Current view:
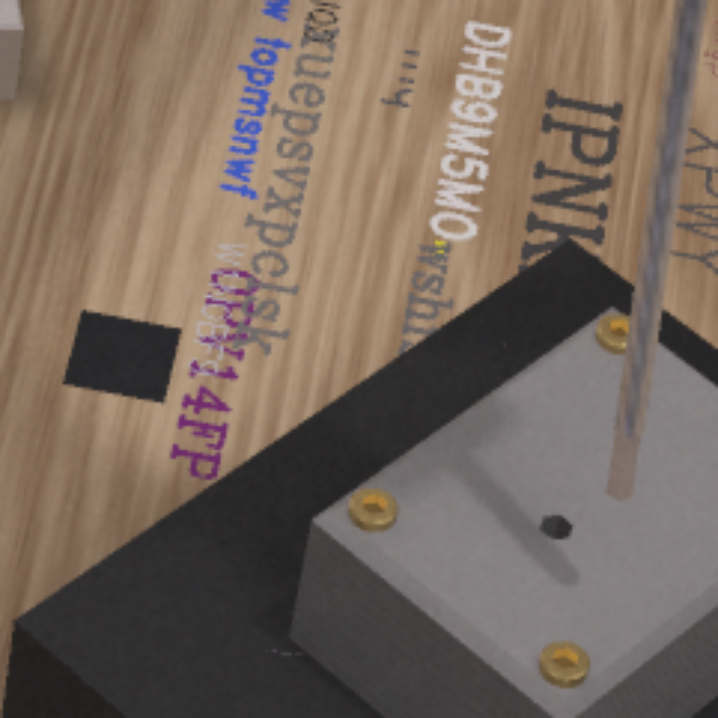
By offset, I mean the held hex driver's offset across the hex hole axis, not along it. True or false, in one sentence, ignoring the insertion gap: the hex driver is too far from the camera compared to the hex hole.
False, it is not too far from the camera.

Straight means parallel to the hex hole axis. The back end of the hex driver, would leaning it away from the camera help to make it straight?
No

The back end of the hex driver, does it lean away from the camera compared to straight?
Yes

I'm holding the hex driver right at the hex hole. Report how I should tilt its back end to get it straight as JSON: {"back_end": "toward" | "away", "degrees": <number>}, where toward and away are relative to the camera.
{"back_end": "toward", "degrees": 11.3}

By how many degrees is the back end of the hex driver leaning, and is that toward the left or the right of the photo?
4.6°, toward the left.

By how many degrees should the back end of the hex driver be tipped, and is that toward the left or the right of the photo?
4.6°, toward the right.

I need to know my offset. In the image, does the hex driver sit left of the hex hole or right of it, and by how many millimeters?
Right of it, 7.0 mm

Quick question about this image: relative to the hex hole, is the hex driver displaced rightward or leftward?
It's displaced rightward.
